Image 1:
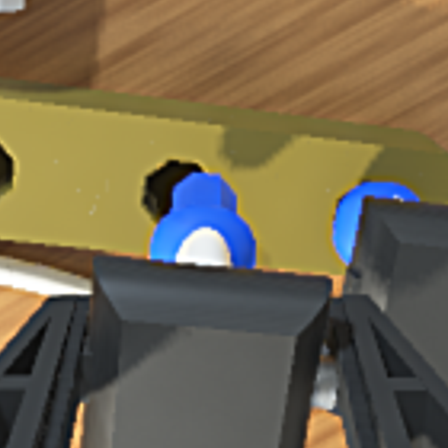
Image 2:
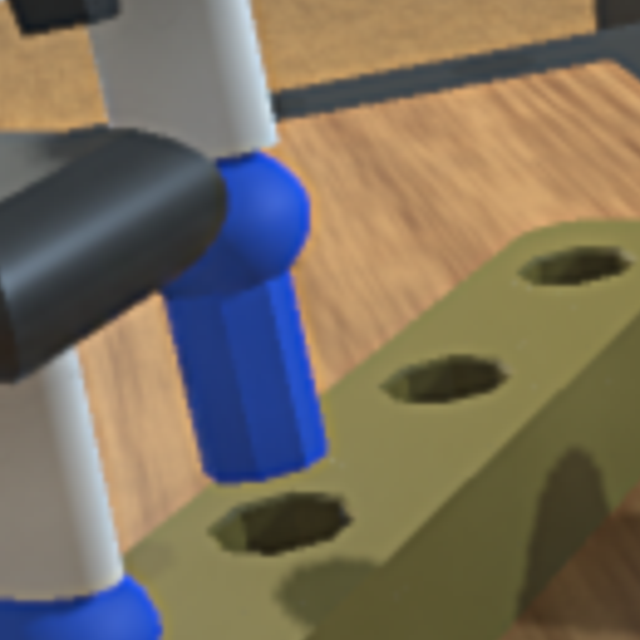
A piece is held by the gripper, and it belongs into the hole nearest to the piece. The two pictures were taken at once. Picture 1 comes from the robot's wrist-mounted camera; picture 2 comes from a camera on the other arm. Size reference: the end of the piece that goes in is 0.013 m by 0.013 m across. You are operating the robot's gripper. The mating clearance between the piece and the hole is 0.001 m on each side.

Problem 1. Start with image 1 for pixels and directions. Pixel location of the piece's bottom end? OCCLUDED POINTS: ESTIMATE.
(203,200)
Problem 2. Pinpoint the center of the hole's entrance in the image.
(179,194)
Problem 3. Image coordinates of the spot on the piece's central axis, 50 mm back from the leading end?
(201,320)
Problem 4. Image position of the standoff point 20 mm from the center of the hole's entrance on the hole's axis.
(187,224)
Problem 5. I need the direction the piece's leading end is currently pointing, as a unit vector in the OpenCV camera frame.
[0.01, -0.38, 0.92]
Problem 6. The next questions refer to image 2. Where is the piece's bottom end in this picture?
(266,465)
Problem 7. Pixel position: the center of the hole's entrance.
(282,522)
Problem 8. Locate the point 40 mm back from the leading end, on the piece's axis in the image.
(185,99)
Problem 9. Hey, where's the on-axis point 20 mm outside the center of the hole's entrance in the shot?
(253,355)
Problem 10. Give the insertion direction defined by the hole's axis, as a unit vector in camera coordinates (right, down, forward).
[0.14, 0.90, 0.42]
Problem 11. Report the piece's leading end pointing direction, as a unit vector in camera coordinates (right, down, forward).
[0.20, 0.94, 0.29]
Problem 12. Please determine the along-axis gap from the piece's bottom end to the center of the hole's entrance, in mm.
8.9 mm
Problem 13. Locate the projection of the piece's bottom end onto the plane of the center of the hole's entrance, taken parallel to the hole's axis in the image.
(280,539)
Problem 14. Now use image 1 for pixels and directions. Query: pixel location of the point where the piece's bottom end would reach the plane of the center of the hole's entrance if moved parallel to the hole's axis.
(199,188)
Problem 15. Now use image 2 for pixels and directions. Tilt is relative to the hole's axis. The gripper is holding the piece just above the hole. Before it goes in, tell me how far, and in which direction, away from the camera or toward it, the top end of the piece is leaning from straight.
7.7 degrees, away from the camera
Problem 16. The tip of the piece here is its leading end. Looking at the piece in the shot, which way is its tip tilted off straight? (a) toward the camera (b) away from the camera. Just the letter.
a
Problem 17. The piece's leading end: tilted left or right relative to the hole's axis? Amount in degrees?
Right, 2.3 deg
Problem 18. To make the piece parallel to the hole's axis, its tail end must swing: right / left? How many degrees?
Right, 2.3 deg
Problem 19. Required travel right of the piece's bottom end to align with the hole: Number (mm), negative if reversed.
0.6
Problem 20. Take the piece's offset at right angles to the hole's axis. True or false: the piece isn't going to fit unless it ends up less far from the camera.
False
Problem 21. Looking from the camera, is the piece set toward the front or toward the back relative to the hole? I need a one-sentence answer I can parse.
It is set toward the front.
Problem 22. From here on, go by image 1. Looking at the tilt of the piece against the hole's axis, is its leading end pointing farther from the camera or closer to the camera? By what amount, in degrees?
Closer, 3.6 deg
